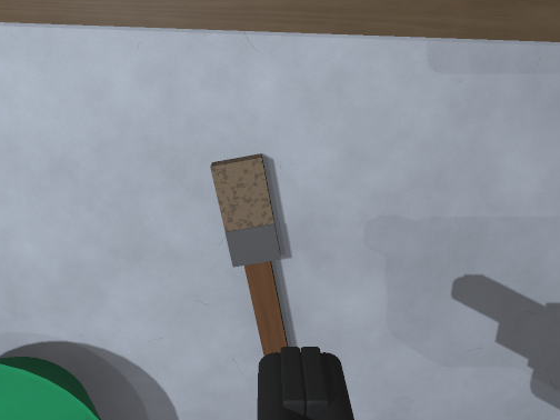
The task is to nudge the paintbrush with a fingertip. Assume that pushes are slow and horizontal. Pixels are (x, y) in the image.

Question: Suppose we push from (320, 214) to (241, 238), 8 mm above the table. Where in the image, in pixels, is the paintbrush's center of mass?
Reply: (258, 265)

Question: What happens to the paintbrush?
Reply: It slides, and turns counterclockwise by about 20° (seen from above).
